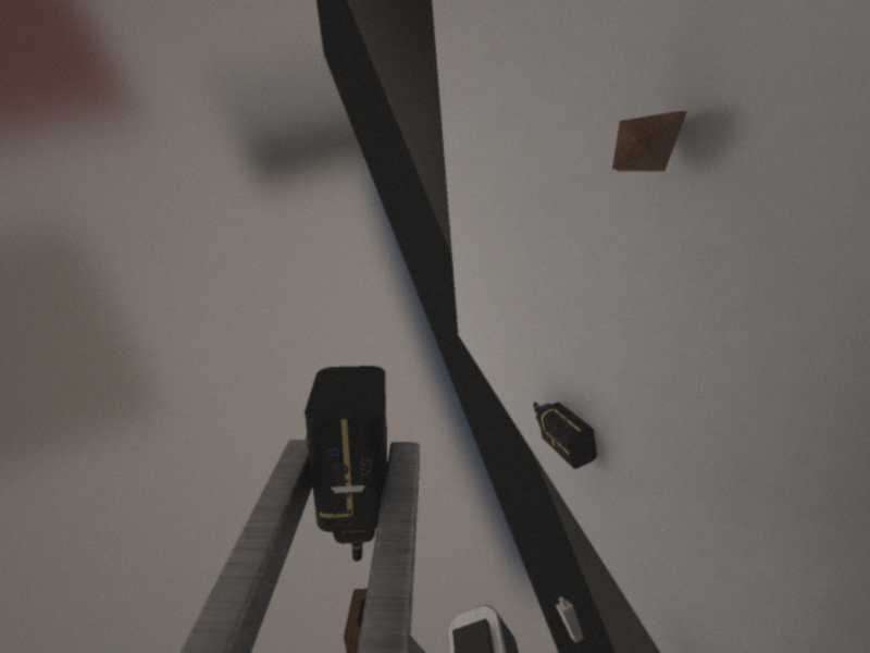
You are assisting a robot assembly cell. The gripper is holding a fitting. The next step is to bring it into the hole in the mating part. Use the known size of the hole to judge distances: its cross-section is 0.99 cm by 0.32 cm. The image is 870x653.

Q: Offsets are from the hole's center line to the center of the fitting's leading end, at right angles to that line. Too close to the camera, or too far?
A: Too far.

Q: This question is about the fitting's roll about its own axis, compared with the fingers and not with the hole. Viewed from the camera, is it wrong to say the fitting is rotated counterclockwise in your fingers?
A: No

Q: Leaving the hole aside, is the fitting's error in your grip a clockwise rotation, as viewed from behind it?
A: No

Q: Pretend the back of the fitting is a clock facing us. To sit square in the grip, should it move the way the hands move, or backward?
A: It should move the way the hands move, 6.3°.

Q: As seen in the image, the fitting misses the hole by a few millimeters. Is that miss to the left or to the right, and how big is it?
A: To the right, 1.4 mm

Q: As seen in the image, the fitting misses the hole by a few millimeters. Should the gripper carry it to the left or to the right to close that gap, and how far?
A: To the left, 1.4 mm

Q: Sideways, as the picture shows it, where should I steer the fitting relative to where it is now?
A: Further left

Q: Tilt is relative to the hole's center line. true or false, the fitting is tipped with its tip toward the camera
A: false

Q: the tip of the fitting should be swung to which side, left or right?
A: right

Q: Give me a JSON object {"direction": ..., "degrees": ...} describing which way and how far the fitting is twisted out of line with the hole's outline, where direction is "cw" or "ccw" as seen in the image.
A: {"direction": "ccw", "degrees": 6.3}
